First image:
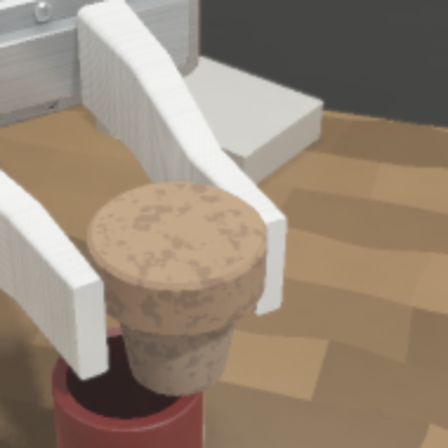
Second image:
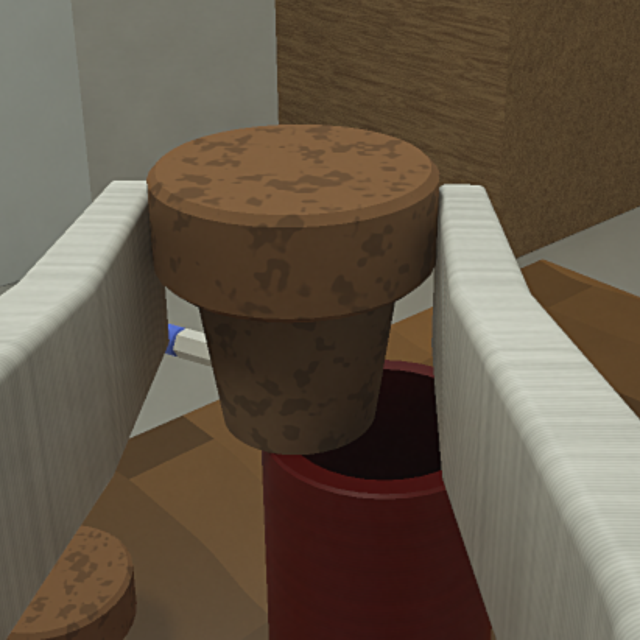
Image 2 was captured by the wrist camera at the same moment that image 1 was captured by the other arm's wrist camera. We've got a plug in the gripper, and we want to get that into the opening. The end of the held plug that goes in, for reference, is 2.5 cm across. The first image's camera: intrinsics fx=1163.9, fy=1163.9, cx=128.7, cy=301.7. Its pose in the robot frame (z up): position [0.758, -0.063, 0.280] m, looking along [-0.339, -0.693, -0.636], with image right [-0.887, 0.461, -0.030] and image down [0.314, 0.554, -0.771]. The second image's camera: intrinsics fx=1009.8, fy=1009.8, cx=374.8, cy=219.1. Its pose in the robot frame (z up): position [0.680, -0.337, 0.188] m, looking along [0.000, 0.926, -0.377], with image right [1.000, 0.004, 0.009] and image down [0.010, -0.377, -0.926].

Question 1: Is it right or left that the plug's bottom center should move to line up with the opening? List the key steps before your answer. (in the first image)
Bottom at (177, 362), opening at (127, 375)
Gap along the axis ≈ 0.2 mm
Pushed straight in, it lands at (177, 362)
Its miss has a component of 50.6 px right
Scale that way ≈ 4.76 px/mm
Offset = 50.6 / 4.76 = 10.6 mm
Final answer: Left

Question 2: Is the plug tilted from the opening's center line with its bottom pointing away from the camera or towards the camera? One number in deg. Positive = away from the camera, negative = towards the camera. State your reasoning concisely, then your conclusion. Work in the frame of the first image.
Bottom at (177, 362)
30 mm back along its center line: (177, 248)
If it were straight, that would be at (177, 248)
The difference has a component of 0.0 px away from the camera
At about 3.09 px/mm, that's 0.0 / 3.09 = 0.0 mm
Its back end leans asin(0.0 / 30) = 0° that way
Final answer: 0
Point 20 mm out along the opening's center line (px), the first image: (124, 301)
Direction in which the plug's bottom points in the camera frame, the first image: [0.03, 0.77, 0.64]
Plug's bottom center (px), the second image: (299, 410)
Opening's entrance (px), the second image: (382, 419)
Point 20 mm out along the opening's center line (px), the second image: (384, 282)
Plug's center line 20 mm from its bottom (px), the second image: (296, 274)
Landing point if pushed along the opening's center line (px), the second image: (299, 411)
